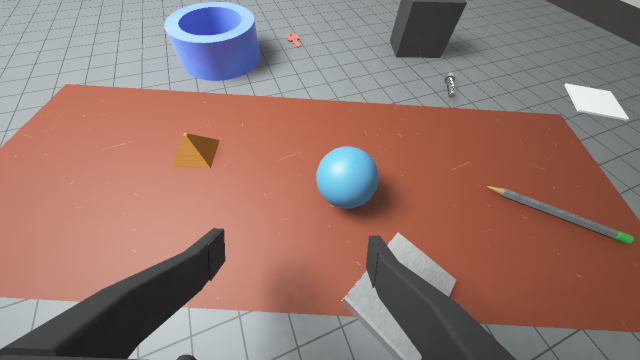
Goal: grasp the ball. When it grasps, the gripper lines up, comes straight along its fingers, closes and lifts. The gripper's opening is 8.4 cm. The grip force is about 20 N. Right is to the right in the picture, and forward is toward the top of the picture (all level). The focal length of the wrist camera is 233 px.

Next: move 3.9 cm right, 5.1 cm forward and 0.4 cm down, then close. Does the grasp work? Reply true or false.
false

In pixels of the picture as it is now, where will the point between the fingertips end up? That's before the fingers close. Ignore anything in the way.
[354, 180]

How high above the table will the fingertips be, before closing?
4.9 cm
